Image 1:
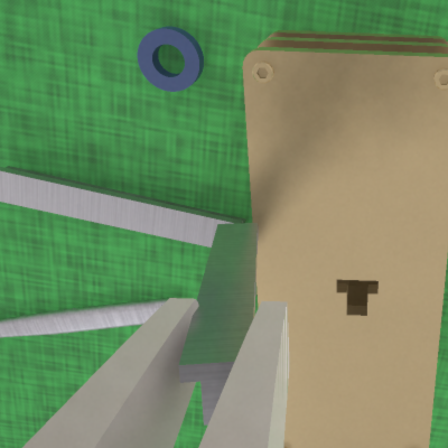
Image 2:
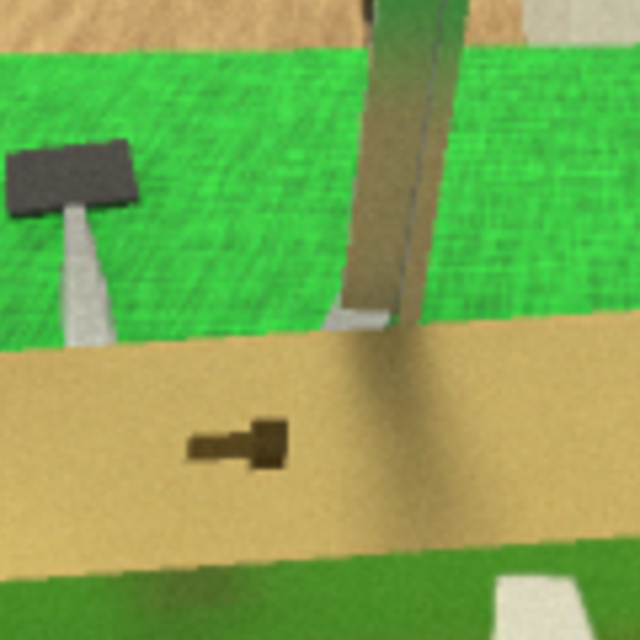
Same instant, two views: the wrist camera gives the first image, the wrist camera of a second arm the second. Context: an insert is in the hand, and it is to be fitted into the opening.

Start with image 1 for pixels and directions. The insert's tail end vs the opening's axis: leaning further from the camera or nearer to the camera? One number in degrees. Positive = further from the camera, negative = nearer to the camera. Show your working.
Leading end at (238, 241)
50 mm back along its center line: (229, 309)
If it were straight, that would be at (190, 343)
The difference has a component of 36.9 px nearer to the camera
At about 3.66 px/mm, that's 36.9 / 3.66 = 10.1 mm
Its tail end leans asin(10.1 / 50) = 12° that way, so its leading end points further from the camera
Final answer: -12
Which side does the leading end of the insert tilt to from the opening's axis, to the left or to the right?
left
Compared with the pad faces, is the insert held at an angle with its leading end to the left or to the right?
left
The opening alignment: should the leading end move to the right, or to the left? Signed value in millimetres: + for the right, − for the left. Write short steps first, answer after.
Leading end at (238, 241), opening at (357, 298)
Gap along the axis ≈ 2.1 mm
Pushed straight in, it lands at (240, 238)
Its miss has a component of 127.7 px to the left
Scale that way ≈ 3.25 px/mm
Offset = 127.7 / 3.25 = 39.3 mm
Final answer: +39.3
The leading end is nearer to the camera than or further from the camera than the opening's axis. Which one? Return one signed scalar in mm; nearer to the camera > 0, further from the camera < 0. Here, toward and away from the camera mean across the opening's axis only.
+10.8
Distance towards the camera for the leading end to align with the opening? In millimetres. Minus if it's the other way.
-10.8
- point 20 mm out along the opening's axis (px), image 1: (354, 335)
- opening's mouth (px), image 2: (236, 445)
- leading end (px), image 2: (378, 302)
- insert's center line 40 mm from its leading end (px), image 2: (411, 63)
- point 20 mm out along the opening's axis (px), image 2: (221, 308)
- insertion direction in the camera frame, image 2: [0.04, 0.88, 0.48]
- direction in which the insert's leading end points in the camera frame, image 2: [-0.14, 0.78, 0.61]
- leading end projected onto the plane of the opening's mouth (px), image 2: (379, 315)
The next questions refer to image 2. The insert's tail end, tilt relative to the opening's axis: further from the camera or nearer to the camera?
nearer
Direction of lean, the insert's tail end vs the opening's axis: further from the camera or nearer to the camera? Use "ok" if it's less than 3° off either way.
nearer
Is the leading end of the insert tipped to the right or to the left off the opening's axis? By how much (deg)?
left, 9°
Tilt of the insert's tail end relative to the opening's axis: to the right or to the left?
right
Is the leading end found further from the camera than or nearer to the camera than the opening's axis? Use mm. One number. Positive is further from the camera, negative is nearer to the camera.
+34.7
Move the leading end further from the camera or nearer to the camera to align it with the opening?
nearer
